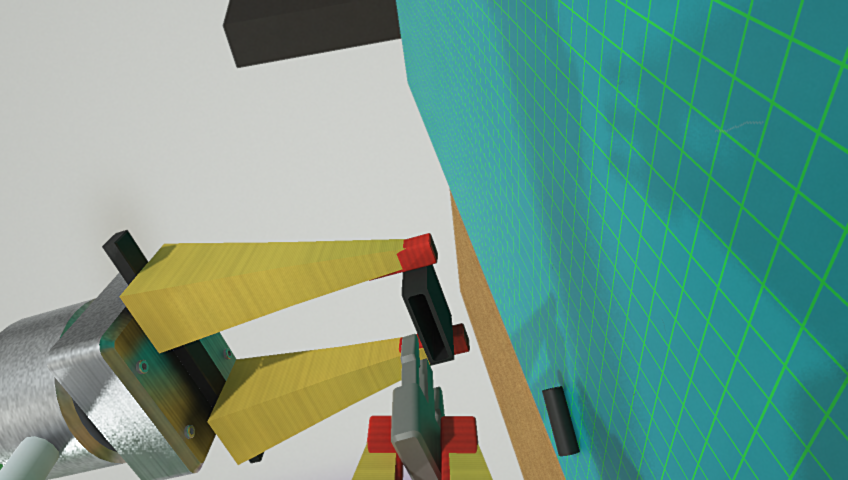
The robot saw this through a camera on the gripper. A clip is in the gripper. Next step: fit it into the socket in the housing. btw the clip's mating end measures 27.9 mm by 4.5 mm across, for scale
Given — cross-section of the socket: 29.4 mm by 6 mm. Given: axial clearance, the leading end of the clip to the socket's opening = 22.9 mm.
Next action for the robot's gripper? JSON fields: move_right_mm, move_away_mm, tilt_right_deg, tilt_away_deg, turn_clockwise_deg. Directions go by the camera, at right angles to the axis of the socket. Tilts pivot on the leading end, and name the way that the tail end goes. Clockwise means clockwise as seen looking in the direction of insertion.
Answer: {"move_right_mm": 2.0, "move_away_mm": 3.5, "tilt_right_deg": -1, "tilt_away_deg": 0, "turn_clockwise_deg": 2}
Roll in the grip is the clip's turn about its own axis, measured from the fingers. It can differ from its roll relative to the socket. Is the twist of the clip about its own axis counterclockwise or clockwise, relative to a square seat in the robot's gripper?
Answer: Counterclockwise
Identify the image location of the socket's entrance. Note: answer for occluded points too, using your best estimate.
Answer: (428, 328)
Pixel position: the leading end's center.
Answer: (422, 365)
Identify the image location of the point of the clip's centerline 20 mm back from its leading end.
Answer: (424, 413)
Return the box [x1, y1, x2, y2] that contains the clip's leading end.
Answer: [401, 333, 442, 396]
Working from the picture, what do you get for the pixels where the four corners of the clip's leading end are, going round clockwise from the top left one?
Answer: (401, 337), (415, 333), (442, 392), (429, 396)
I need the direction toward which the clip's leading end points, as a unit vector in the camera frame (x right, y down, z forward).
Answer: [-0.02, -0.48, 0.88]
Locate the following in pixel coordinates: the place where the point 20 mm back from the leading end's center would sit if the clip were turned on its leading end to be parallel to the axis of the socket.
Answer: (422, 414)
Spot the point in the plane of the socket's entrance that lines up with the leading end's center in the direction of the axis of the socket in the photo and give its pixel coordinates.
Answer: (423, 320)
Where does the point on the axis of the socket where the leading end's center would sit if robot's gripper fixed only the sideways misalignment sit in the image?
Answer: (429, 374)
